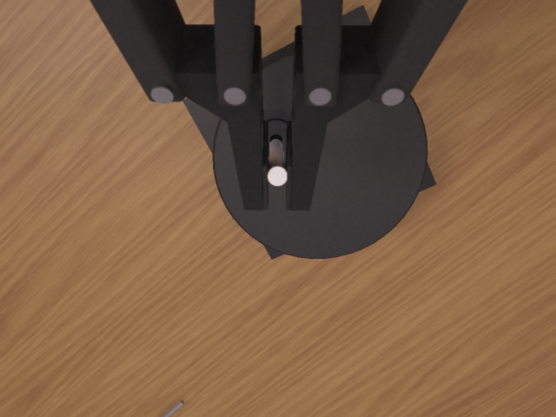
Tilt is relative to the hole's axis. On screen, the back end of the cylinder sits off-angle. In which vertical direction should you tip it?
Down
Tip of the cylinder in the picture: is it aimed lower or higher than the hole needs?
lower
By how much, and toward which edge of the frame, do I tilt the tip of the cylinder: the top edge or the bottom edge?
5° toward the top edge
